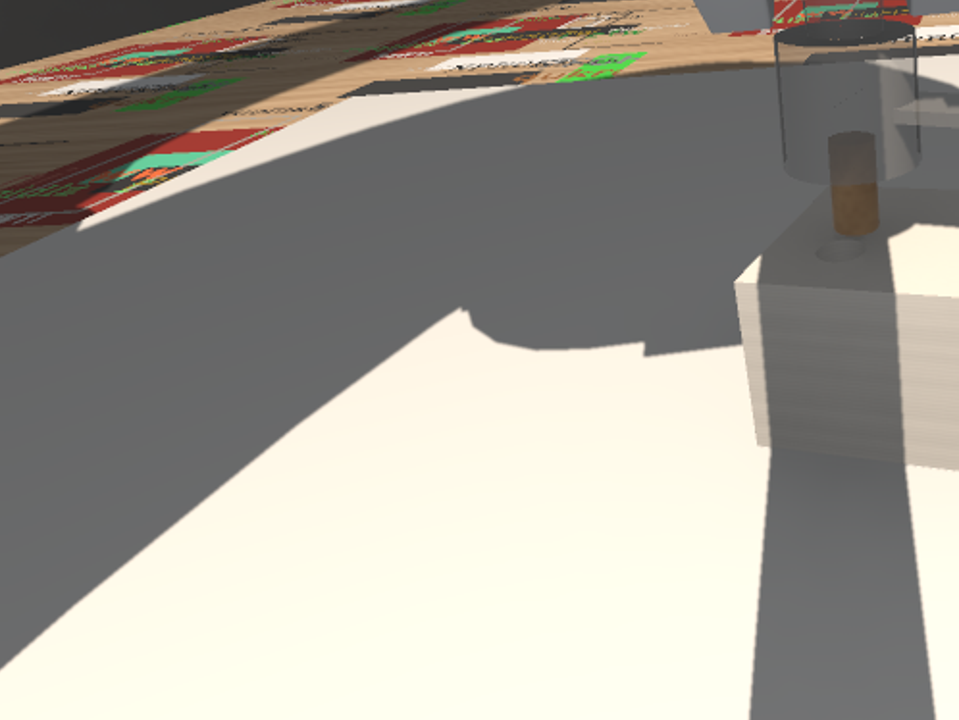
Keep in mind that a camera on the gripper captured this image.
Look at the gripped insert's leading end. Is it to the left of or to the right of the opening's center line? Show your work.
Lower end at (856, 227), opening at (841, 250)
Gap along the axis ≈ 1.2 mm
Pushed straight in, it lands at (857, 235)
Its miss has a component of 18.1 px right
Scale that way ≈ 7.98 px/mm
Offset = 18.1 / 7.98 = 2.3 mm
Final answer: Right
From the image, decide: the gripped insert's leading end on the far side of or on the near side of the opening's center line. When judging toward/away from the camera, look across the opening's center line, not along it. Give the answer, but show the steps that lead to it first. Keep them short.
Lower end at (856, 227), opening at (841, 250)
Gap along the axis ≈ 1.2 mm
Pushed straight in, it lands at (857, 235)
Its miss has a component of 13.0 px to the far side
Scale that way ≈ 3.36 px/mm
Offset = 13.0 / 3.36 = 3.9 mm
Final answer: Far side
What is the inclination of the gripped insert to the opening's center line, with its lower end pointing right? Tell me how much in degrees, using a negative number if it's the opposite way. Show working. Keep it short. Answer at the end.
Lower end at (856, 227)
20 mm back along its center line: (847, 75)
If it were straight, that would be at (840, 76)
The difference has a component of 7.2 px right
At about 8.15 px/mm, that's 7.2 / 8.15 = 0.9 mm
Its top leans asin(0.9 / 20) = 3° that way, so its lower end points left
Final answer: -3
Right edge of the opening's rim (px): (866, 247)
